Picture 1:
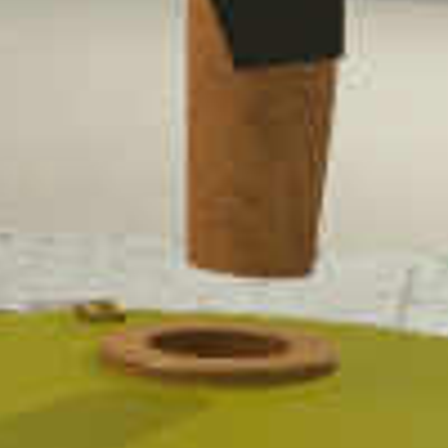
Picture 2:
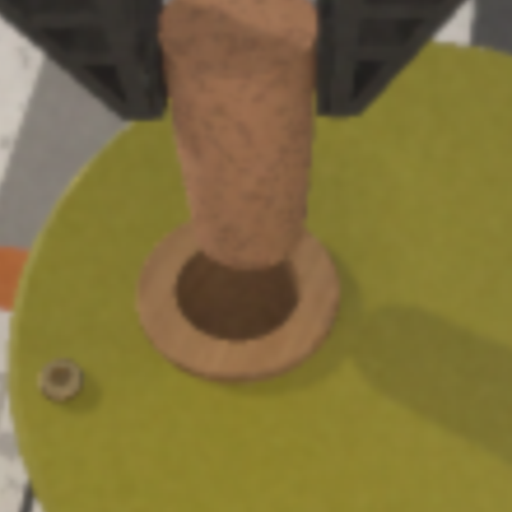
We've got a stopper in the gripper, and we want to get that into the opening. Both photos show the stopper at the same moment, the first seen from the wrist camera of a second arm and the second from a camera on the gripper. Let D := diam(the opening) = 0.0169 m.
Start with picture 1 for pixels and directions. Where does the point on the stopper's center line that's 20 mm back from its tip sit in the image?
[260, 95]

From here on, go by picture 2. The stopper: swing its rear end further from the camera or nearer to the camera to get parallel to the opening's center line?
Nearer

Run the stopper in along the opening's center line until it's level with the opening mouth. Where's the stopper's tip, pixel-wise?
[252, 267]

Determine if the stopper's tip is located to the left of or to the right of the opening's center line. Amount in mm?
Right, 2 mm

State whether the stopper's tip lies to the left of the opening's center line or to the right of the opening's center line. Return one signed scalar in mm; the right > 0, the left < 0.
2

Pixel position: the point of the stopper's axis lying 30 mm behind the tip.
[239, 57]

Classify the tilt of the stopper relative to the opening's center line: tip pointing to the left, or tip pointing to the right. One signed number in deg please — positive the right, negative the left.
0.2

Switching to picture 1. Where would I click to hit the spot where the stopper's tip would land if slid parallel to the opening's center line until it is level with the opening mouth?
[250, 347]

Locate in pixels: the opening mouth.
[219, 343]

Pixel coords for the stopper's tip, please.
[250, 267]

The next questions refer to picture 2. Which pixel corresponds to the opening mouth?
[238, 288]

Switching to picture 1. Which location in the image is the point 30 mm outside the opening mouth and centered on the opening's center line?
[220, 87]

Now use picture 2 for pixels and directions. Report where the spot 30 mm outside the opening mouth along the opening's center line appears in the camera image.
[227, 144]

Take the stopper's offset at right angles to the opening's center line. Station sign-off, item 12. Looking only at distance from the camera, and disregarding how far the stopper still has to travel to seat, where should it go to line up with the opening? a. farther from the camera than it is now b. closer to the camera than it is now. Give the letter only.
b

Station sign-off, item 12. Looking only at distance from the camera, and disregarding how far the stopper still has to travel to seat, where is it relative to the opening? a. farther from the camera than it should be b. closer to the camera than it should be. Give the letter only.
a

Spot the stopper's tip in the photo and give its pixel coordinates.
[249, 225]

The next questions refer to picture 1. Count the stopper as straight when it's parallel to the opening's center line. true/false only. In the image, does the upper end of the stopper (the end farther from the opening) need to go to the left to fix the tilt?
true

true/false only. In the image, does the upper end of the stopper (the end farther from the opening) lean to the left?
false
